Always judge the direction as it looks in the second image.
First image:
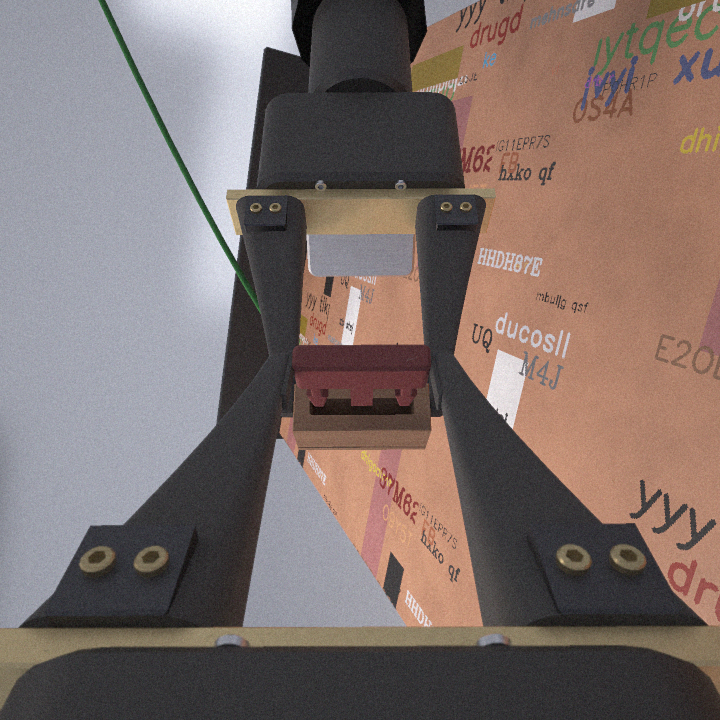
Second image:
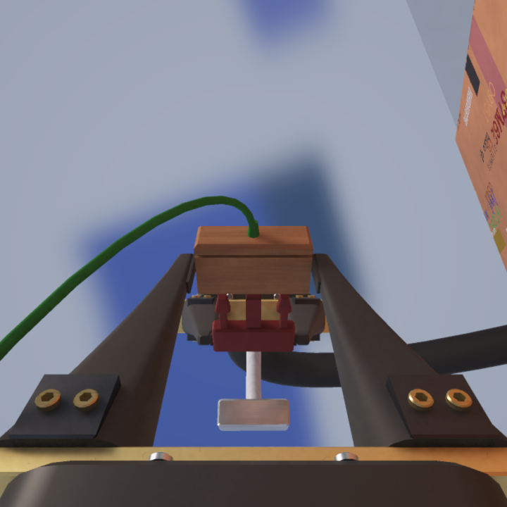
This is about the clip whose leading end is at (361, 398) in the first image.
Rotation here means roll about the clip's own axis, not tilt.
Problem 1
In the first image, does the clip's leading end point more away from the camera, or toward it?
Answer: Away
